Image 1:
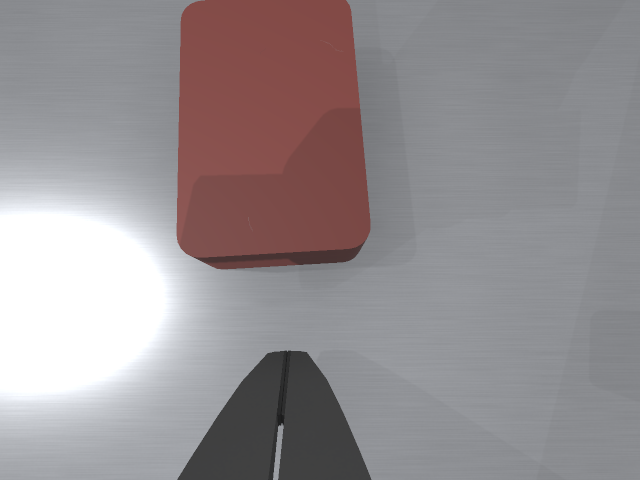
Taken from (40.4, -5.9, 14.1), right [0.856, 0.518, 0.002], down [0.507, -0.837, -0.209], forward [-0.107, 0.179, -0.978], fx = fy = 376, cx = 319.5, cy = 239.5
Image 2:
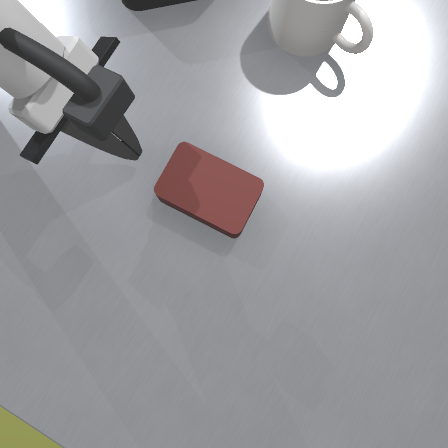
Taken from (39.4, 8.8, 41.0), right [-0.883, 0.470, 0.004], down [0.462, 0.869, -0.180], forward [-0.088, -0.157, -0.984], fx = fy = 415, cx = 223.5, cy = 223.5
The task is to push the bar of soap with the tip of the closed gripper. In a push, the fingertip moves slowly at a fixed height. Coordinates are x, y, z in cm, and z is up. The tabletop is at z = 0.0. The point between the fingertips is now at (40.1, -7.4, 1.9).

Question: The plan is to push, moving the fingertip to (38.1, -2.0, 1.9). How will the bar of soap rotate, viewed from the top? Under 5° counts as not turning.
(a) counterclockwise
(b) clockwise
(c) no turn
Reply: a
